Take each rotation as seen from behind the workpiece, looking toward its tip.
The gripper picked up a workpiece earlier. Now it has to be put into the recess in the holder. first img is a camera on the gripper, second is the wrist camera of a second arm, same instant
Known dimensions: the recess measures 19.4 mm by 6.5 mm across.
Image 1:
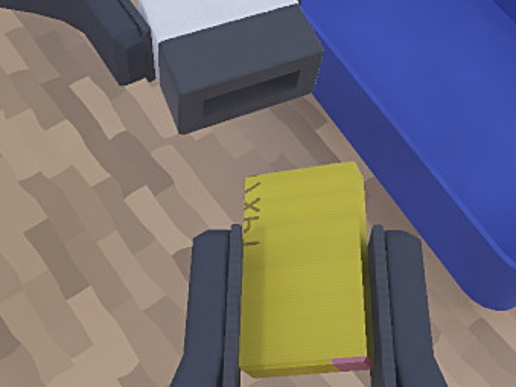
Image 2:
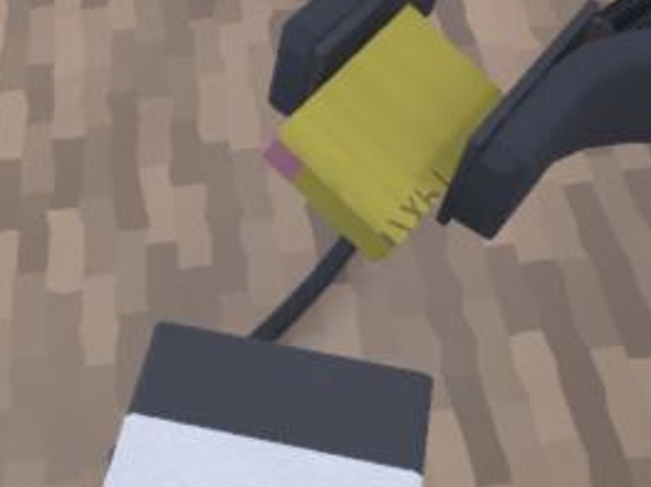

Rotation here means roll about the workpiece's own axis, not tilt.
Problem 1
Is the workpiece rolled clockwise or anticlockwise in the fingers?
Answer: anticlockwise

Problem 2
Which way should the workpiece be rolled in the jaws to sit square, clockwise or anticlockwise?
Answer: clockwise
